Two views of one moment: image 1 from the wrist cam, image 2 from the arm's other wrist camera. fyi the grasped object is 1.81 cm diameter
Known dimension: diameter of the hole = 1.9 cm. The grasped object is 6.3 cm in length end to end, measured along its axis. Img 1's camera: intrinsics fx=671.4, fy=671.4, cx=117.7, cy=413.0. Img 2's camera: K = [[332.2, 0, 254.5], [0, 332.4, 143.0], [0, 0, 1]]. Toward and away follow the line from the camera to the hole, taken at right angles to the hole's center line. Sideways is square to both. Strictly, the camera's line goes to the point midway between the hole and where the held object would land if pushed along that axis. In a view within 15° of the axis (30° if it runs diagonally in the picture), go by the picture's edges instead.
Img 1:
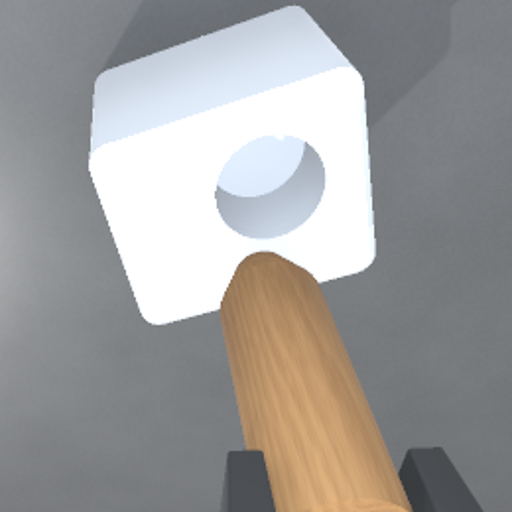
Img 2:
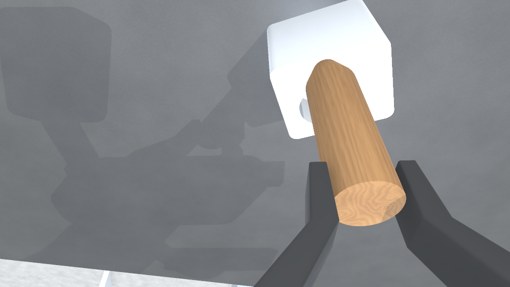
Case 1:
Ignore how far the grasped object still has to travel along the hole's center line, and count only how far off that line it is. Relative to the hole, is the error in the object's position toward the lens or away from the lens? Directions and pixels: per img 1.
Away from the lens

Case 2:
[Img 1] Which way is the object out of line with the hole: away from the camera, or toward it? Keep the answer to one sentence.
It is out of line away from the camera.
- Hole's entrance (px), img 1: (269, 189)
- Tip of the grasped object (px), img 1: (260, 274)
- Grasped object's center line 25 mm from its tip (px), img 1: (285, 355)
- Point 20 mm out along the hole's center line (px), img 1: (292, 246)
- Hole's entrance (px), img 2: (322, 106)
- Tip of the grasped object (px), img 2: (326, 71)
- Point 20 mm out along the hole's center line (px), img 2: (330, 138)
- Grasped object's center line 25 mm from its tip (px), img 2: (338, 110)
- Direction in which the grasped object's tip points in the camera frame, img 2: [0.00, -0.68, 0.73]
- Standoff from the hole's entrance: 0.1 mm
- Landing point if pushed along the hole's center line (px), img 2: (326, 70)
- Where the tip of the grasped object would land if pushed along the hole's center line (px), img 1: (260, 274)

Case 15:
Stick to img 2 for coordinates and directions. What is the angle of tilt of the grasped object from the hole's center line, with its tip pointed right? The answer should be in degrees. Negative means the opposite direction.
0

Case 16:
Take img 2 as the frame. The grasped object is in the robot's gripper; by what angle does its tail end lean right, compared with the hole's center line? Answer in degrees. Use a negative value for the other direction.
0

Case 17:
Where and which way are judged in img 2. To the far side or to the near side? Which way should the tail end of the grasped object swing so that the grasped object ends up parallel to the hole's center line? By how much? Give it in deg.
0 degrees
